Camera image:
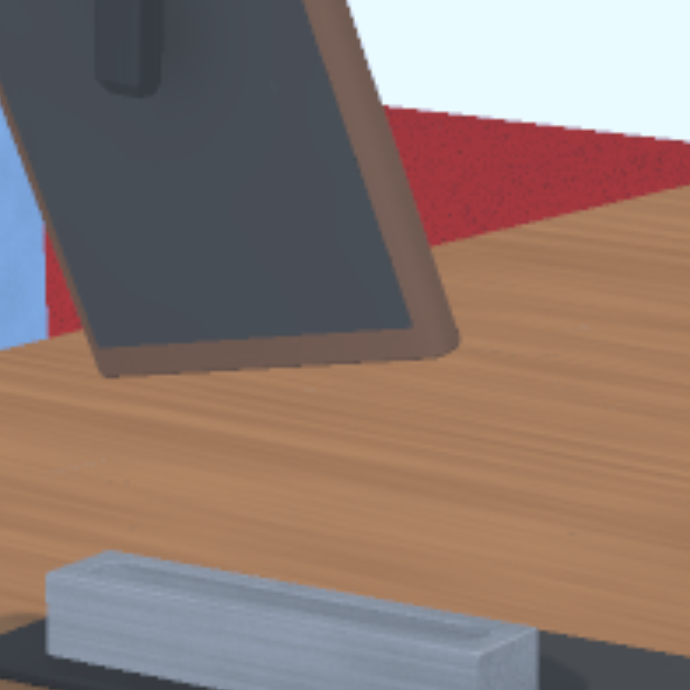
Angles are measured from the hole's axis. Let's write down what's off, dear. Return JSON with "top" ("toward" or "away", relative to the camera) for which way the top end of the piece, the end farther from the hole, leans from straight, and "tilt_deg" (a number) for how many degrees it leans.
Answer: {"top": "toward", "tilt_deg": 5}

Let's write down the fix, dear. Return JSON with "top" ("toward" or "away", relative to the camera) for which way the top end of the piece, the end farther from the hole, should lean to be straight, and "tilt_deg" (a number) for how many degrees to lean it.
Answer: {"top": "away", "tilt_deg": 5}

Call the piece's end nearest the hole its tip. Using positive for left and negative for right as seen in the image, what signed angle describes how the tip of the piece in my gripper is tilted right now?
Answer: -18°

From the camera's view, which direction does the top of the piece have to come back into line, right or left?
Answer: Right

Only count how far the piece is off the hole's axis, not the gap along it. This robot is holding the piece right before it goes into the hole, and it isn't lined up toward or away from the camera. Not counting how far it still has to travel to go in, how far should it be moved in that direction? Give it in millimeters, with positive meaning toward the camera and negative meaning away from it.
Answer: +8.8 mm

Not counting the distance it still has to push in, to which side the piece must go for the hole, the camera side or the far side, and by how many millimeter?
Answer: To the camera side, 8.8 mm.

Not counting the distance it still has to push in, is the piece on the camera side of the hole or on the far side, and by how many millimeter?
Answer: On the far side, 8.8 mm.
